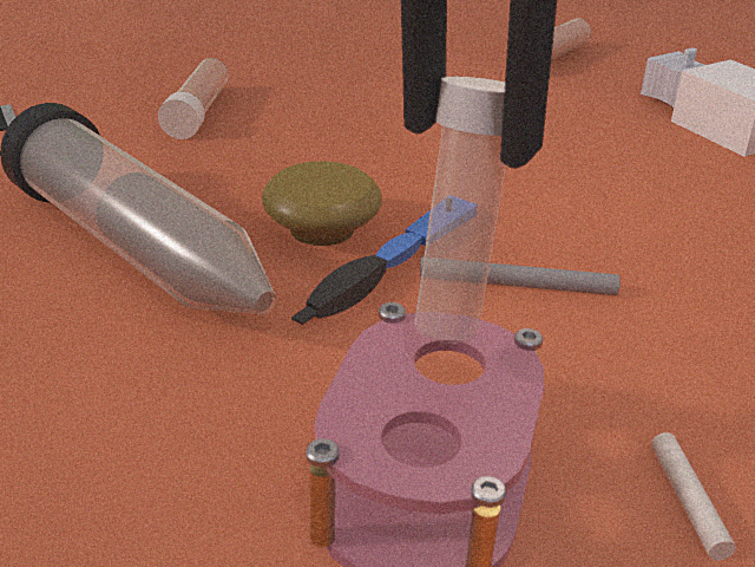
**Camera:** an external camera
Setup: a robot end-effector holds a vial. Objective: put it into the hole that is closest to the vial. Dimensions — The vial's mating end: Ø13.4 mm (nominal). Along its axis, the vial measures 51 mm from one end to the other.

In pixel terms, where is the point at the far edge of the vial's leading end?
(446, 320)
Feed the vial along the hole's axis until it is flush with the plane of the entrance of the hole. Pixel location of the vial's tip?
(442, 369)
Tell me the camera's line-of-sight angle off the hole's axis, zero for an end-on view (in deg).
52
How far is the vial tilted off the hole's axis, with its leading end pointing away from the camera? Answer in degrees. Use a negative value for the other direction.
-13
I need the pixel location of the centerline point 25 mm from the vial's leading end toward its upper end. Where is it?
(463, 217)
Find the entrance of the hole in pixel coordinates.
(449, 361)
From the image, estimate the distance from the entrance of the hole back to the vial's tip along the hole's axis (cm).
1.03
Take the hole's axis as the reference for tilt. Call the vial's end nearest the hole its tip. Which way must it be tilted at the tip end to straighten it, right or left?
right
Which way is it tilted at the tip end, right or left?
left
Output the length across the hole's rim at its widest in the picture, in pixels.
73
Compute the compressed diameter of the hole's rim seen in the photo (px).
44
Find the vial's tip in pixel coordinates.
(445, 331)
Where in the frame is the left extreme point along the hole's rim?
(413, 358)
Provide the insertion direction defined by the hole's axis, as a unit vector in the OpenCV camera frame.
[-0.03, 0.84, 0.55]
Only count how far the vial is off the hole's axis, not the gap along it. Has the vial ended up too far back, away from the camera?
No
